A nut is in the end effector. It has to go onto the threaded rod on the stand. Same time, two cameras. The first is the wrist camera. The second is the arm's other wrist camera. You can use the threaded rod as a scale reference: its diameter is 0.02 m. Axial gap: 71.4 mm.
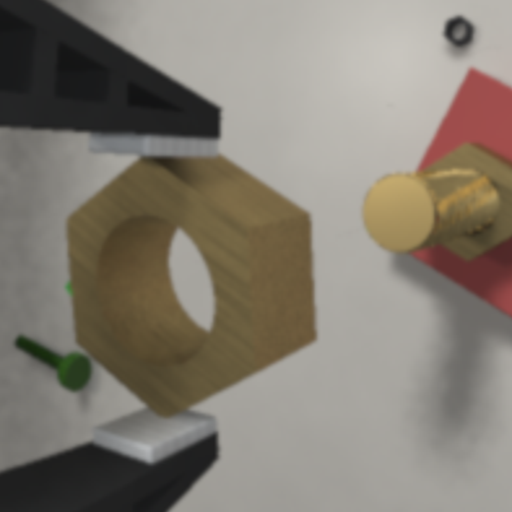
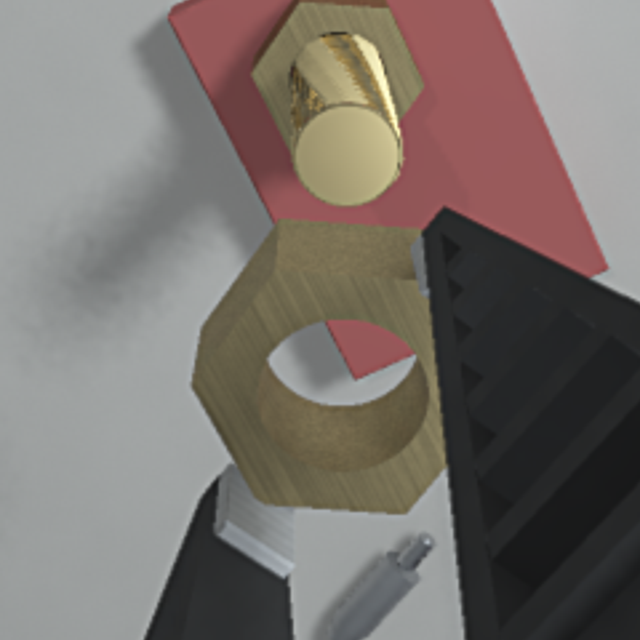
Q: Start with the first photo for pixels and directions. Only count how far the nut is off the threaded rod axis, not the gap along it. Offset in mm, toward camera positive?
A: -1.4 mm

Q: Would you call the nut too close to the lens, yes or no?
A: No

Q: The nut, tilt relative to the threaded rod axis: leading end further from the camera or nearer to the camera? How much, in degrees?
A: 0 degrees

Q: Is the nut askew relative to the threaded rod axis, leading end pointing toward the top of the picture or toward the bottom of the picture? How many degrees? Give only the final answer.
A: Up, 3 degrees
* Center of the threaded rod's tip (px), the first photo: [398, 213]
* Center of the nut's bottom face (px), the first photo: [222, 271]
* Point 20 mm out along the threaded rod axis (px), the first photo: [363, 219]
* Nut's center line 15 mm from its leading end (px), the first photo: [160, 289]
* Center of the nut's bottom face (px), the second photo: [341, 336]
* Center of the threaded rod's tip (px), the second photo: [347, 156]
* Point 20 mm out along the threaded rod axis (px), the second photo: [351, 190]
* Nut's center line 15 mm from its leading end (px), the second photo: [342, 389]
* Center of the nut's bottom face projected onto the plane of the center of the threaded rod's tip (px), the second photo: [329, 176]
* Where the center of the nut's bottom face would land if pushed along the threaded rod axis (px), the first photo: [396, 233]
